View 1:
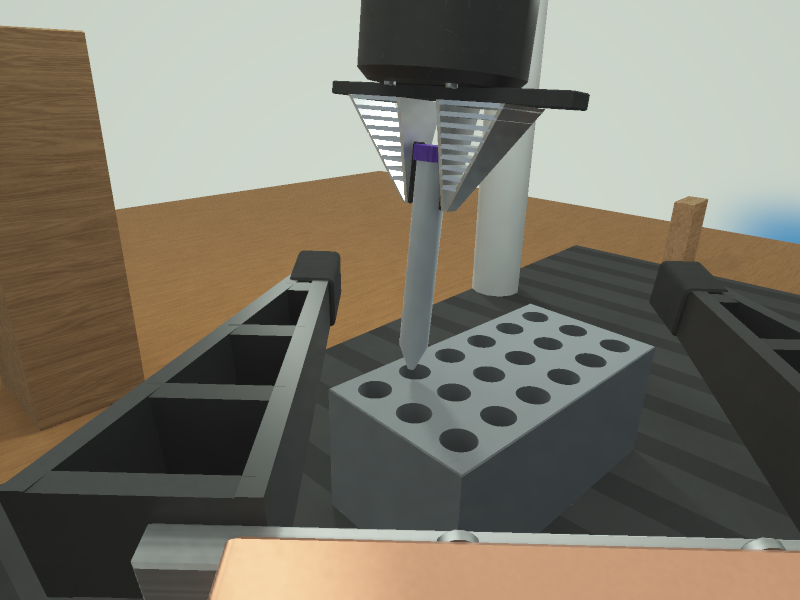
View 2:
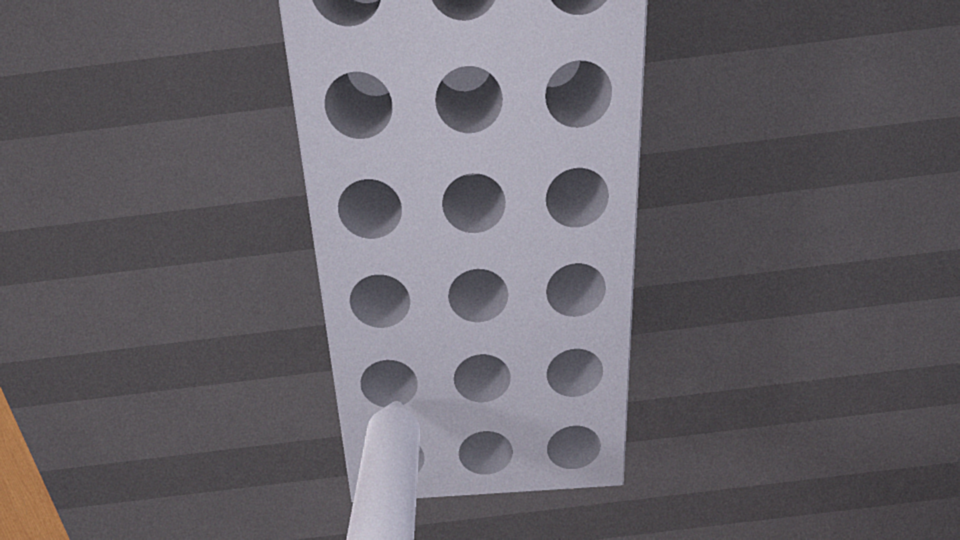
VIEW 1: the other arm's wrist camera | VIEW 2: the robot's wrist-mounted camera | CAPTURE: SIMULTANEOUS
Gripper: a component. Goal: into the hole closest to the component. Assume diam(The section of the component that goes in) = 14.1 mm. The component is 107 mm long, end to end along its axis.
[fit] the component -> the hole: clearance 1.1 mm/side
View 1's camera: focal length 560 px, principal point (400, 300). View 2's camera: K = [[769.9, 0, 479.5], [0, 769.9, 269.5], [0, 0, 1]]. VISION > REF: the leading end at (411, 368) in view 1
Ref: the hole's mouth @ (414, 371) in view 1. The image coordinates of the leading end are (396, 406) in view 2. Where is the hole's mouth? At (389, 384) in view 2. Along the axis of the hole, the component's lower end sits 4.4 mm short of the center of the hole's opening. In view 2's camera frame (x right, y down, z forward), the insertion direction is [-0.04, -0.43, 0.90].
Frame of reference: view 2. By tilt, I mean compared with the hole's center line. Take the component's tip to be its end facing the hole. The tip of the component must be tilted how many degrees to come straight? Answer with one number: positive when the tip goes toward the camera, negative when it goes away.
+5.4°

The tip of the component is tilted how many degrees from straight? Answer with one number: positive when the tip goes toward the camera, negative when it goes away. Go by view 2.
-5.4°

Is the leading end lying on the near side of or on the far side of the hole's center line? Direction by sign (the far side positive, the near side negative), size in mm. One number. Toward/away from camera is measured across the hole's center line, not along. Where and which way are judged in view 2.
+4.3

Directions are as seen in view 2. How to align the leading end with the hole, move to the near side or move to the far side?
Near side

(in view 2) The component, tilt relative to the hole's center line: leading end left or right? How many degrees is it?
Right, 1.0°
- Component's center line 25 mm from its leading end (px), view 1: (416, 321)
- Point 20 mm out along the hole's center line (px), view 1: (416, 335)
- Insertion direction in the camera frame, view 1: [-0.02, 0.93, 0.37]
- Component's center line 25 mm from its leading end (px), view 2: (390, 457)
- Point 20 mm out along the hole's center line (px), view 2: (384, 427)
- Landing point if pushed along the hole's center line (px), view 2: (397, 397)
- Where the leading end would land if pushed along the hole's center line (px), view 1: (410, 376)
